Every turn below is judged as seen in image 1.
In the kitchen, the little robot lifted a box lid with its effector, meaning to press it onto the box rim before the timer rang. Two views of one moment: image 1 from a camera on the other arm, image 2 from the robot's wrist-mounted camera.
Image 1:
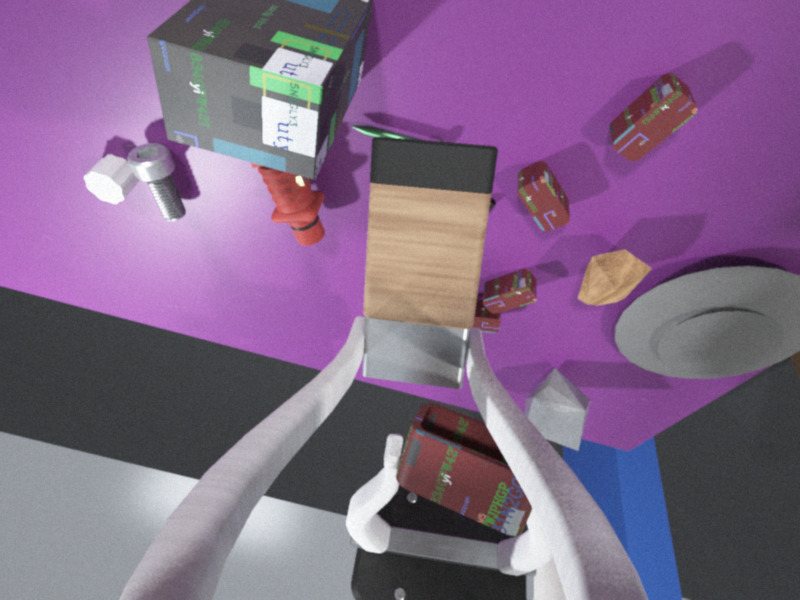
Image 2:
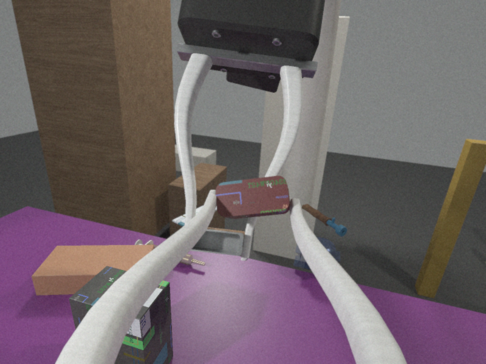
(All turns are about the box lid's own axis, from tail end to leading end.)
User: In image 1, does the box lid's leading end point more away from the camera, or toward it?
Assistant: toward
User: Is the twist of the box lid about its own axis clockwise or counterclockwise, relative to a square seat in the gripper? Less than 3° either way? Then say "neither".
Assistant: clockwise
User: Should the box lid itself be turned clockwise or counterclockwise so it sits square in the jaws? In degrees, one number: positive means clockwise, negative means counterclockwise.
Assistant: -11
